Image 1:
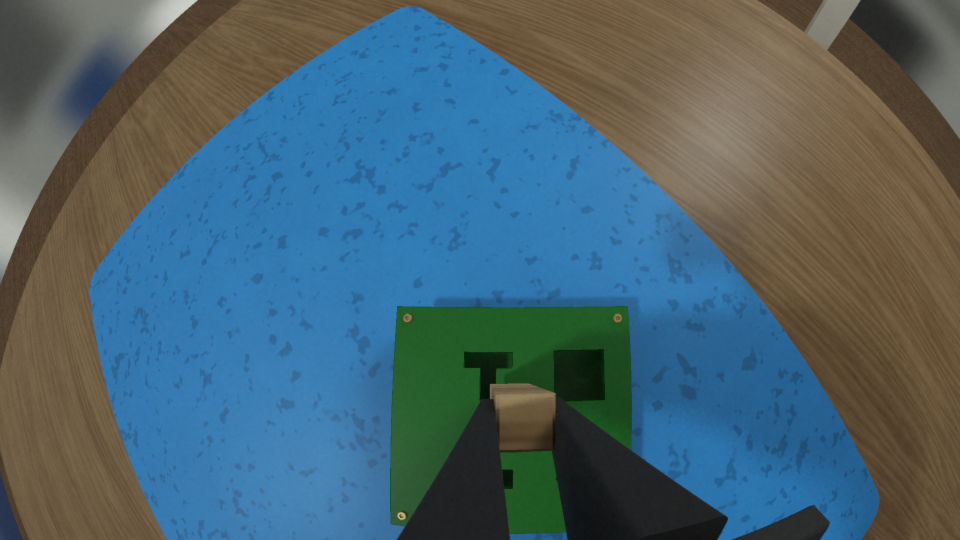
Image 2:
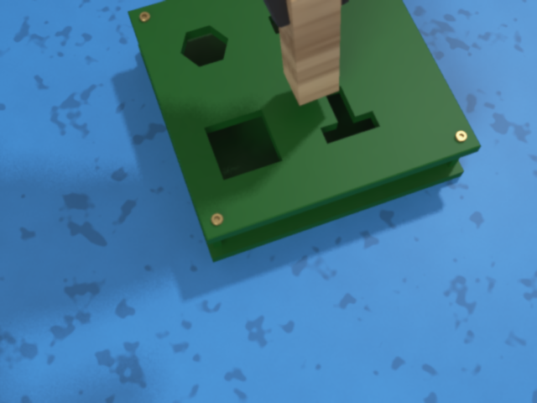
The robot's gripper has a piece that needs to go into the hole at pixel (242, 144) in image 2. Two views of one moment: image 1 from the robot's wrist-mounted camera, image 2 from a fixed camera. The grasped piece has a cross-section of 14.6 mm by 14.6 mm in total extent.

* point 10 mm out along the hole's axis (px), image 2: [241, 130]
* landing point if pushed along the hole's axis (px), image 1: [508, 401]

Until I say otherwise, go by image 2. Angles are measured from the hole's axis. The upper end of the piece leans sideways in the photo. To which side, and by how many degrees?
Left, 5.1°

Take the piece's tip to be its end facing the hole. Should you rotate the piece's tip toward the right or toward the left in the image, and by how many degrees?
Toward the left, 5.1°
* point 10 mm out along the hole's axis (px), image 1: [584, 374]
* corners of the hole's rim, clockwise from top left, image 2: [204, 127], [261, 109], [282, 160], [223, 180]

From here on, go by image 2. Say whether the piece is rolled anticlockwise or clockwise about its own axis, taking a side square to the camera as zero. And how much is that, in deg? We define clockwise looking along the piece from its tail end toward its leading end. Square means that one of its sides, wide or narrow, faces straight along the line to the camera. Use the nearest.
anticlockwise, 20.3°
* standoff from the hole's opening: 8.2 mm
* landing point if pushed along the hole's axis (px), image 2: [309, 95]
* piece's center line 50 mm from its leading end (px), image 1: [524, 421]
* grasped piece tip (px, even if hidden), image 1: [508, 402]
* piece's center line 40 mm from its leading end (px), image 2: [307, 6]

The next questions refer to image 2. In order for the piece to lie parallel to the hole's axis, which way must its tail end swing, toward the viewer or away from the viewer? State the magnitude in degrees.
toward, 1.2°
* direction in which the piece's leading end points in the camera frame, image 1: [0.00, 0.25, 0.97]
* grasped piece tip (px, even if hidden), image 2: [311, 83]

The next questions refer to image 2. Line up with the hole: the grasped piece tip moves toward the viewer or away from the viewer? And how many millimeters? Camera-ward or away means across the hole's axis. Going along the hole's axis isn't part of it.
toward, 20.3 mm

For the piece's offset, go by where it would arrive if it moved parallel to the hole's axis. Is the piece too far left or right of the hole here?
right

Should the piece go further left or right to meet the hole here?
left
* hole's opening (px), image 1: [579, 375]
